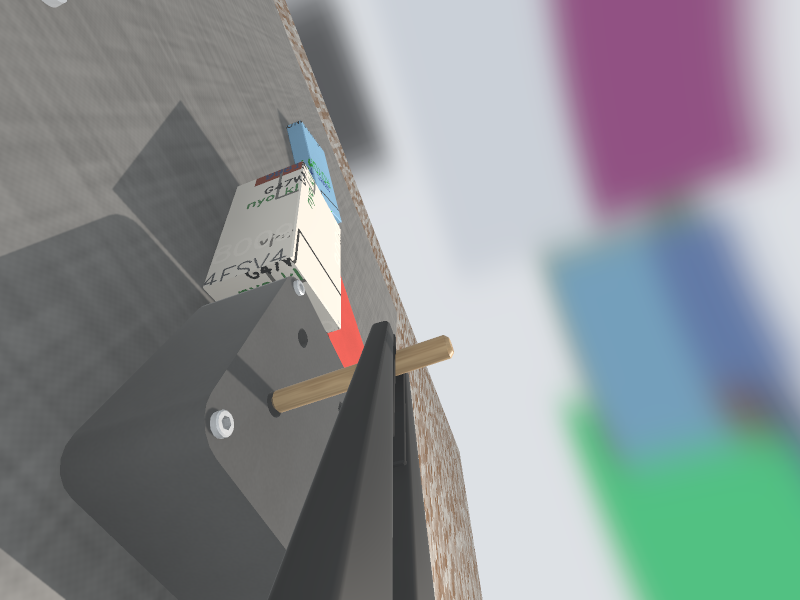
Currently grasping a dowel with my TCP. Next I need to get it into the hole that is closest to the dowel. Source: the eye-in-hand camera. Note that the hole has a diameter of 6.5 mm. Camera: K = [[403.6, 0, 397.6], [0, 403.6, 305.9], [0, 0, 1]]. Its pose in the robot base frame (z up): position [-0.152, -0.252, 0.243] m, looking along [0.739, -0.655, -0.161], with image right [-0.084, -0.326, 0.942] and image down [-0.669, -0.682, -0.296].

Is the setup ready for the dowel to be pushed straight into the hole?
Yes. It's lined up and straight, so slide it straight in.
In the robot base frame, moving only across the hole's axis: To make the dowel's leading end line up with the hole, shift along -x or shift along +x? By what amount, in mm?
1 mm -x
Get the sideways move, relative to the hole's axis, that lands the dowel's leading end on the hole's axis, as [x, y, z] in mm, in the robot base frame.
[-0.6, 0.1, 0.0]
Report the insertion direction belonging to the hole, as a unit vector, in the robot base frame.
[0.00, 0.00, -1.00]
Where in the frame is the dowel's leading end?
[275, 402]
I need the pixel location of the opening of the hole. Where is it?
[274, 404]
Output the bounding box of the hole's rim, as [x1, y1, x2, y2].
[267, 391, 281, 417]
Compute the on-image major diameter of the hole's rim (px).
27
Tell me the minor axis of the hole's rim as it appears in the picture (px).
14
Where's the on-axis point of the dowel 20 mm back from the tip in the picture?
[348, 378]
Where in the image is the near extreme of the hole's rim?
[267, 406]
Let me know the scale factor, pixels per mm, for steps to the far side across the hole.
2.1
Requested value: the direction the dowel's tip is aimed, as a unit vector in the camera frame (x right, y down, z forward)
[-0.93, 0.33, 0.19]
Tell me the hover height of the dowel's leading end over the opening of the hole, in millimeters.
0
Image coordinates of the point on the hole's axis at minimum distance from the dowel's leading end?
[275, 404]
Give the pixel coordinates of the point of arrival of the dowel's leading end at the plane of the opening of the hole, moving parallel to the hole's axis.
[275, 402]
